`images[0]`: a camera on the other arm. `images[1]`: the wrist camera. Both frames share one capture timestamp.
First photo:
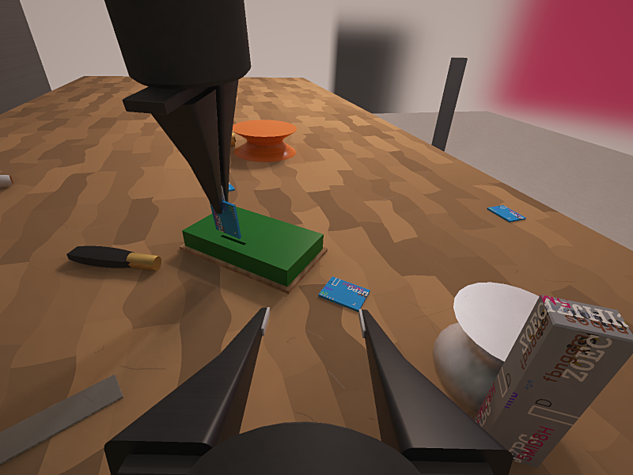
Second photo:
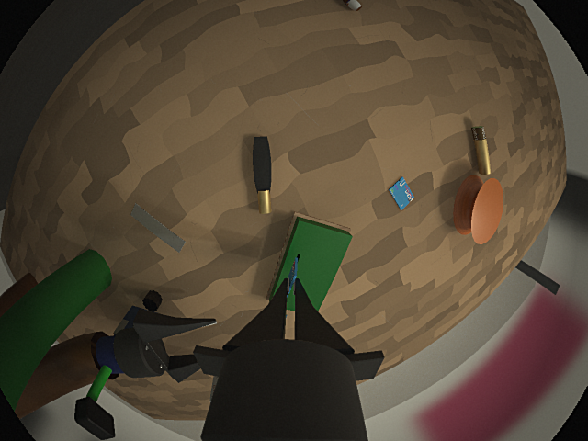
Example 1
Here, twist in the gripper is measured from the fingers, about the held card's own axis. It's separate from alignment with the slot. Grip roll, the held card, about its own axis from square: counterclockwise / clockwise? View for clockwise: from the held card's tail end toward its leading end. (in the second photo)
clockwise
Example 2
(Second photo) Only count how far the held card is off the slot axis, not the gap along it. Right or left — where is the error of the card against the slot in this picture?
Left
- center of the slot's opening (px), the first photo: (233, 239)
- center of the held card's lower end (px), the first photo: (228, 233)
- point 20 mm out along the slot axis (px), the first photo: (230, 218)
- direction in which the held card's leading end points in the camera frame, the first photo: [-0.01, 0.76, 0.65]
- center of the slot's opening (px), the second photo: (295, 265)
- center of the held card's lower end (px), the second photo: (292, 267)
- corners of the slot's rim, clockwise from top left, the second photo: (297, 254), (300, 254), (292, 275), (290, 274)
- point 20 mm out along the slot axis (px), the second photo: (297, 275)
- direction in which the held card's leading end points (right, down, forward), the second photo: [0.04, -0.33, 0.94]
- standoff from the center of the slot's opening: 8 mm
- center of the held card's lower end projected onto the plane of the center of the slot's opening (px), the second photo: (291, 264)
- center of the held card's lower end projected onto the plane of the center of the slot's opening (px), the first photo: (229, 242)
